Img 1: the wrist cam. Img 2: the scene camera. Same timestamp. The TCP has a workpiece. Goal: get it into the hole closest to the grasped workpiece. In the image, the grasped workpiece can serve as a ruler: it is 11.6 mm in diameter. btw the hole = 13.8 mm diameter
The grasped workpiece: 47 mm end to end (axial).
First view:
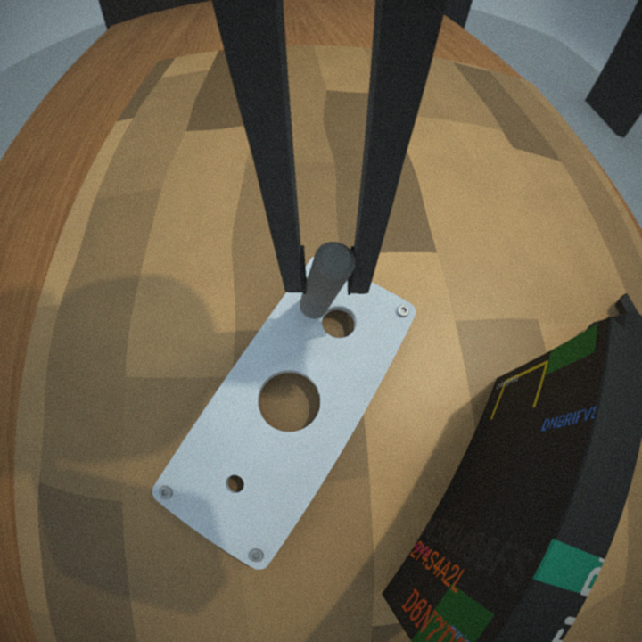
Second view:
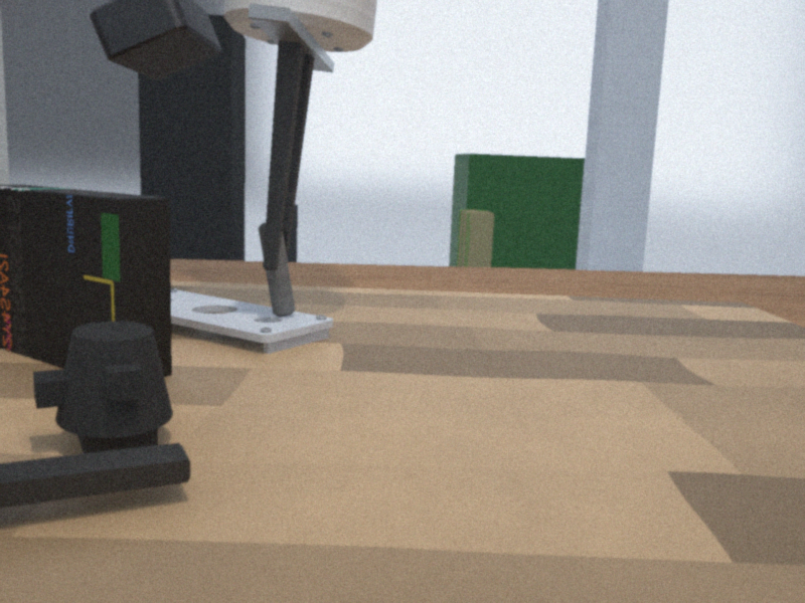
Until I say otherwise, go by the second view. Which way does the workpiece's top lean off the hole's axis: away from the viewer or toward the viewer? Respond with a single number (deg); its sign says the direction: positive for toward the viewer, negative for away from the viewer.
+4
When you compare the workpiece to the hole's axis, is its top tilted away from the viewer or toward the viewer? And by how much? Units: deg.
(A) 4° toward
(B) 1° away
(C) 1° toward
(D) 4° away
A
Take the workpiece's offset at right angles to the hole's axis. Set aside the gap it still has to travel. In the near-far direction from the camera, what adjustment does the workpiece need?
Move it nearer the camera.
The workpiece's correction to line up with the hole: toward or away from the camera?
Toward
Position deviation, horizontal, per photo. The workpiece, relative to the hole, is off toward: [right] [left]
Right
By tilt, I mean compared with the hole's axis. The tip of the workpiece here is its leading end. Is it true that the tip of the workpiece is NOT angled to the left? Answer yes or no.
yes
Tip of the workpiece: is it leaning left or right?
Right.
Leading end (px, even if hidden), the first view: (313, 305)
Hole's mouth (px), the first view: (338, 321)
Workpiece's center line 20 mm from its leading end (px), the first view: (320, 289)
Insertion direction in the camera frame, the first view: [-0.04, 0.40, 0.91]
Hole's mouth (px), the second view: (267, 319)
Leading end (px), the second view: (284, 314)
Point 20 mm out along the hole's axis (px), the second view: (268, 279)
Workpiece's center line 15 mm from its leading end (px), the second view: (279, 286)
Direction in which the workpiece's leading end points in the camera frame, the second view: [0.12, 0.95, 0.27]
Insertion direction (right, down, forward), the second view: [-0.04, 0.98, 0.18]
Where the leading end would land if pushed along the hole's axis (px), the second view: (284, 316)
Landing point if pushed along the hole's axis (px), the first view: (313, 306)
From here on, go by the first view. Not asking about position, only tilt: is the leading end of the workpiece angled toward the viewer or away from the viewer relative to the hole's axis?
Away
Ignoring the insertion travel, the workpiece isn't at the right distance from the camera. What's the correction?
Bring it closer to the camera.
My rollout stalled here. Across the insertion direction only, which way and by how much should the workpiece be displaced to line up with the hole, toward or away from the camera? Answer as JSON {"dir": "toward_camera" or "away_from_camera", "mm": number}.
{"dir": "toward_camera", "mm": 4.7}
